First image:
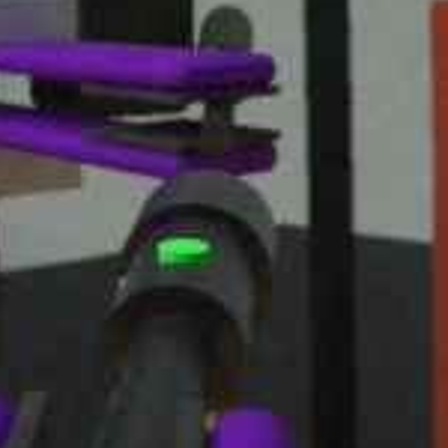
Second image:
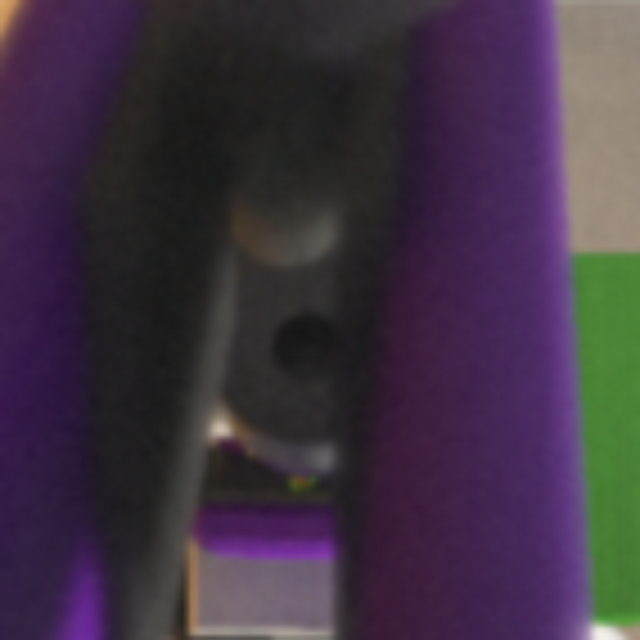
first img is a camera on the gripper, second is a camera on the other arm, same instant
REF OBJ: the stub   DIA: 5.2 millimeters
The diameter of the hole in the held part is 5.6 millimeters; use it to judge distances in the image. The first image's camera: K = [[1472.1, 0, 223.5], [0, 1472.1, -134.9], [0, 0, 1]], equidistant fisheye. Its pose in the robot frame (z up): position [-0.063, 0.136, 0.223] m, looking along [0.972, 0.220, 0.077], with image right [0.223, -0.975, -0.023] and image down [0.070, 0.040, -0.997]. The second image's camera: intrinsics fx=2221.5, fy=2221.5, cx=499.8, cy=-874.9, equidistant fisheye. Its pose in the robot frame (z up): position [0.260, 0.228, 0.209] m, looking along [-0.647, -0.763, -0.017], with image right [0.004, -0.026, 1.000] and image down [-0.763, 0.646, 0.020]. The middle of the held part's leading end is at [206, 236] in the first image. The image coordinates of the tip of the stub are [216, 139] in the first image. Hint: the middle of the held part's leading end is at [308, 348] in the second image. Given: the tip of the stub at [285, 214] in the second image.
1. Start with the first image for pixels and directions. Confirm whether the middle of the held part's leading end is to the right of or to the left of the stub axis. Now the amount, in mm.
Right, 0.2 mm
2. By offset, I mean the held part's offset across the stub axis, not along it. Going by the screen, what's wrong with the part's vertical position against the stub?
It's high
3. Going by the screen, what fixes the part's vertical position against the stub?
Bring it lower
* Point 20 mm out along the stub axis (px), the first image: [213, 167]
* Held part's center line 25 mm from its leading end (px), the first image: [186, 304]
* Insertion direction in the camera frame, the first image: [0.01, -0.02, 1.00]
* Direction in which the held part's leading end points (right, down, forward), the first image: [0.06, -0.01, 1.00]
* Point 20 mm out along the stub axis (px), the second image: [285, 270]
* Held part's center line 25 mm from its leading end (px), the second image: [306, 390]
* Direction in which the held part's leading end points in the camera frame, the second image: [0.09, -0.65, -0.76]
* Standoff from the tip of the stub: 63.7 mm
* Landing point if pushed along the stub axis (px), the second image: [324, 213]
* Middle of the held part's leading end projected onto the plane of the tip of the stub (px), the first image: [217, 128]
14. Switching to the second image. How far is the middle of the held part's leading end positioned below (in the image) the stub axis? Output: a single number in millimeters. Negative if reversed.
-0.2
